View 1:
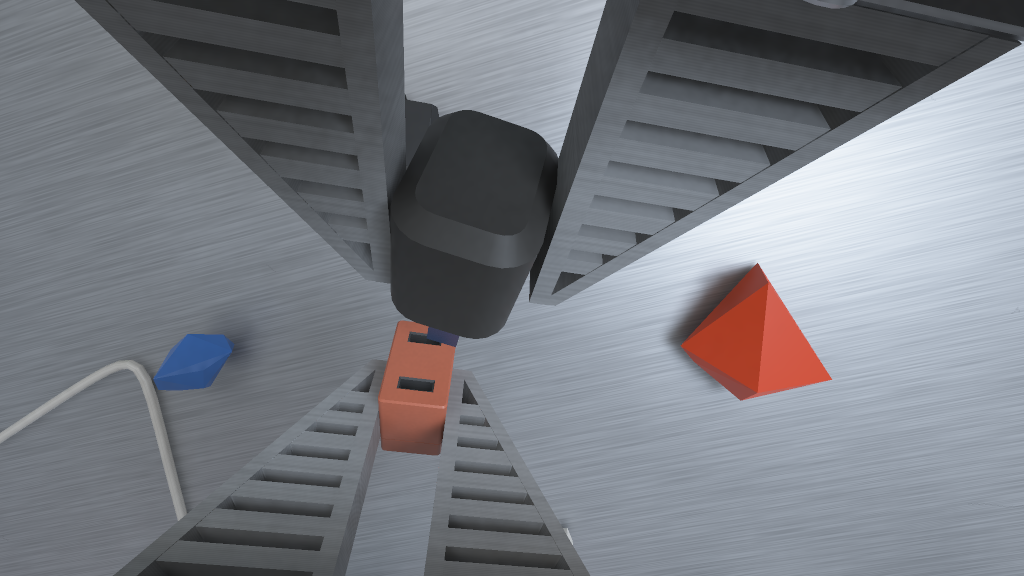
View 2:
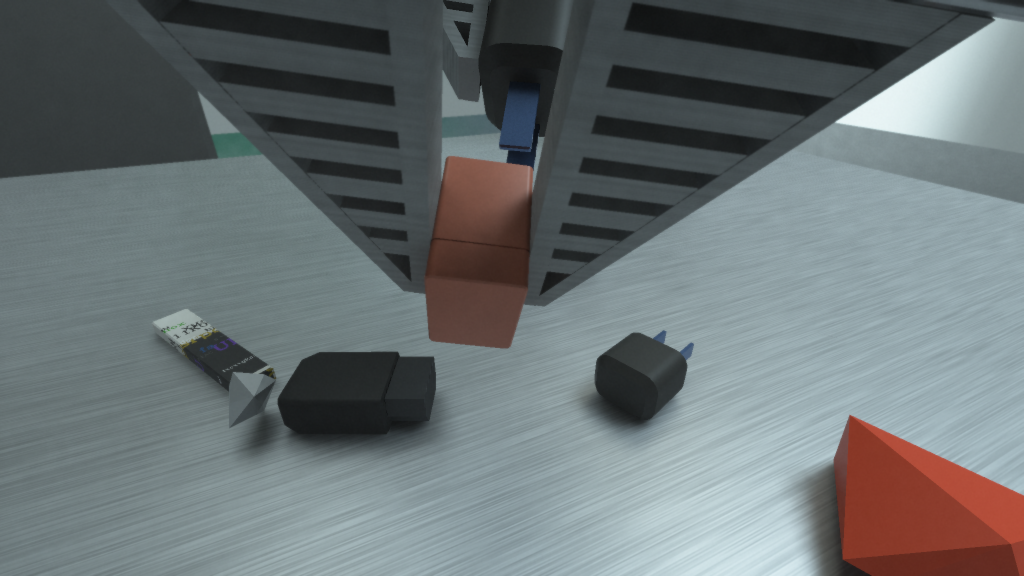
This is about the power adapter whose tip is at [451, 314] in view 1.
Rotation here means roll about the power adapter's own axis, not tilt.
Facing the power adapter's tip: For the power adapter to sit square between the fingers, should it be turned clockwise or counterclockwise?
clockwise
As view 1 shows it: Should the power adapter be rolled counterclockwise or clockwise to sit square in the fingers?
counterclockwise
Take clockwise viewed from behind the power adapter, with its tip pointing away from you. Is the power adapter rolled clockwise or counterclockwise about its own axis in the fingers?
clockwise
